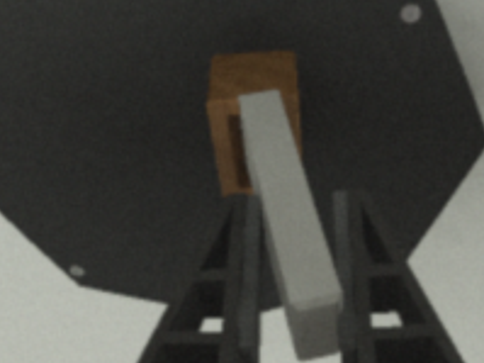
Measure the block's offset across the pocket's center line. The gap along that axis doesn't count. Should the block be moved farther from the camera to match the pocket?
Yes
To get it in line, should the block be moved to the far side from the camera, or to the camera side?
To the far side from the camera, 8.0 mm.
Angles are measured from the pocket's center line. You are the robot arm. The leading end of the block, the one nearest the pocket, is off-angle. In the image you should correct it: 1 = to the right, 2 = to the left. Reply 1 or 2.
1
